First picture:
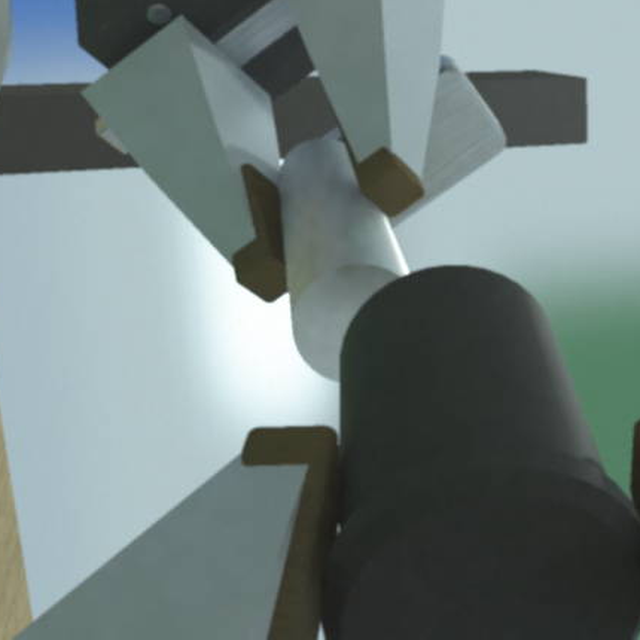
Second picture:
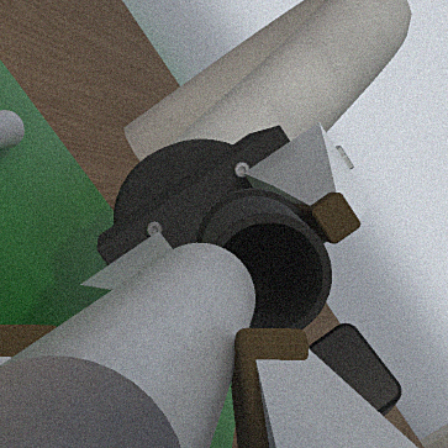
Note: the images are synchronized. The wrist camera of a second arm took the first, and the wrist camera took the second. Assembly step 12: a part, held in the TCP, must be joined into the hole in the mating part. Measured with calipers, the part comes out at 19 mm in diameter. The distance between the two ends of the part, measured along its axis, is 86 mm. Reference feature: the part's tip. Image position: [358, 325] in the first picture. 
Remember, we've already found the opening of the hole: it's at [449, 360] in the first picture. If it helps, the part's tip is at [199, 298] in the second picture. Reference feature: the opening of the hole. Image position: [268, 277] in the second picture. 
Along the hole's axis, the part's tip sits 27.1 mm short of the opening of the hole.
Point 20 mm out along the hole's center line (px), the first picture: [436, 286]
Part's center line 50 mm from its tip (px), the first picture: [334, 227]
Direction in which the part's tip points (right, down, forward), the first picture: [0.29, 0.33, -0.90]
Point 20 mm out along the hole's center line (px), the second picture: [278, 297]
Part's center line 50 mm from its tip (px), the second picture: [147, 367]
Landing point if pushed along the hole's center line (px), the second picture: [198, 270]
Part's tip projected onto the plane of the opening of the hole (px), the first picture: [362, 430]
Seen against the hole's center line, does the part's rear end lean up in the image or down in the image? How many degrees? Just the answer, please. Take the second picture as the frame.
Up, 3 deg
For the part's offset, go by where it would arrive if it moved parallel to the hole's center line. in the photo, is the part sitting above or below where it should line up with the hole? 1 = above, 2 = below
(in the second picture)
1
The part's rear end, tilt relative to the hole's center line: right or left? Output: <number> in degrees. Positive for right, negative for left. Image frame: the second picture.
-7
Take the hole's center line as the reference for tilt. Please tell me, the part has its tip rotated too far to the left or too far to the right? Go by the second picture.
Too far to the right.
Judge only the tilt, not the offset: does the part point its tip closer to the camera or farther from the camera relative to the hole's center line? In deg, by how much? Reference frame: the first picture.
Closer, 6 deg
